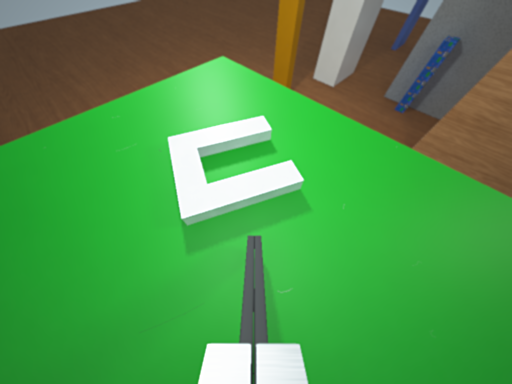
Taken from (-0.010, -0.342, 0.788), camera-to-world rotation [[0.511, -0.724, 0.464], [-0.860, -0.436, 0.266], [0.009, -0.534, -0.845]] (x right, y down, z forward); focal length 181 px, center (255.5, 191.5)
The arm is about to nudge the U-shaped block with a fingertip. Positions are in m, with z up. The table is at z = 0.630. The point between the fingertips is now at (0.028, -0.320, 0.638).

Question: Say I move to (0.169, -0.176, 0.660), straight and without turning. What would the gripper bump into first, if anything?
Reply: The U-shaped block
